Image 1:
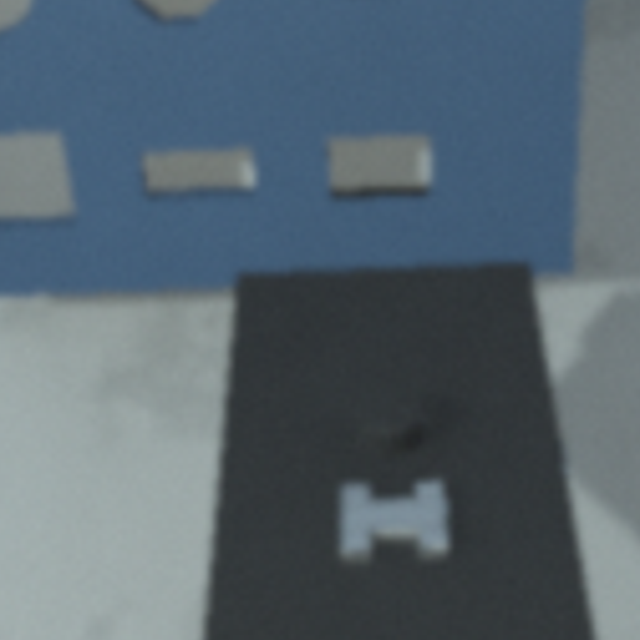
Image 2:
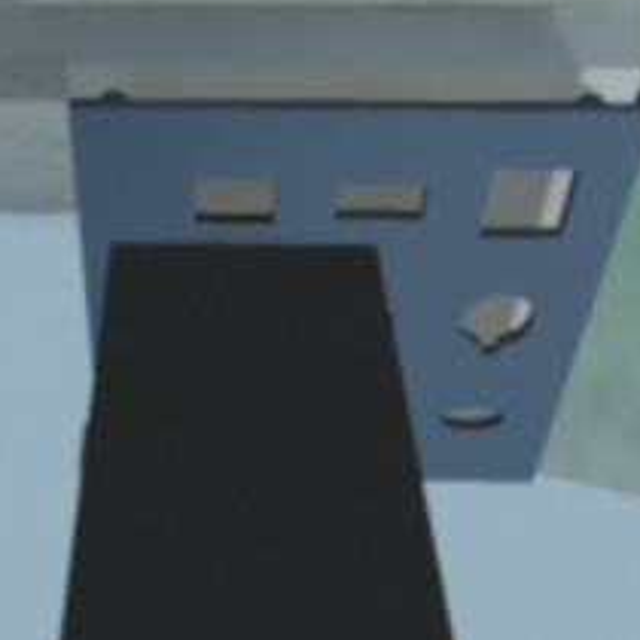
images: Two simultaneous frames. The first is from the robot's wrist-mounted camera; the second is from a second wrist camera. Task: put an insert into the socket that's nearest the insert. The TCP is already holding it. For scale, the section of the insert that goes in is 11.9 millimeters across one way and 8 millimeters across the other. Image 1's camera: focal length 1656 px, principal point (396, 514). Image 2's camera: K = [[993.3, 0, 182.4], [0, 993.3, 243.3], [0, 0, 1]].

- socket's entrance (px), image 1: (379, 167)
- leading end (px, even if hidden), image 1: (384, 300)
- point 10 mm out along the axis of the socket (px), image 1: (381, 208)
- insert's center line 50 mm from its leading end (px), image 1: (396, 589)
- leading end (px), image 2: (238, 255)
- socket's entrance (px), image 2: (235, 202)
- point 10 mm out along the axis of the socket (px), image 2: (236, 243)
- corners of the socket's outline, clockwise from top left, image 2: (195, 179), (276, 180), (273, 223), (195, 223)
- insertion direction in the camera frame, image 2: [0.03, -0.63, 0.78]
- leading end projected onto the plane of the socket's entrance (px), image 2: (236, 168)
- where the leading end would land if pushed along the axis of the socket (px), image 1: (381, 212)

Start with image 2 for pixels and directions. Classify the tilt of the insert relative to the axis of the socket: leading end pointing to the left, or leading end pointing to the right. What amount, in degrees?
0°

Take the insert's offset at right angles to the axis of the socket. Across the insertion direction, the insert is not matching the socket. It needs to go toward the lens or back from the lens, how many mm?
Back from the lens, 6.2 mm.

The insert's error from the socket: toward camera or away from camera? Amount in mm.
Toward camera, 6.2 mm.
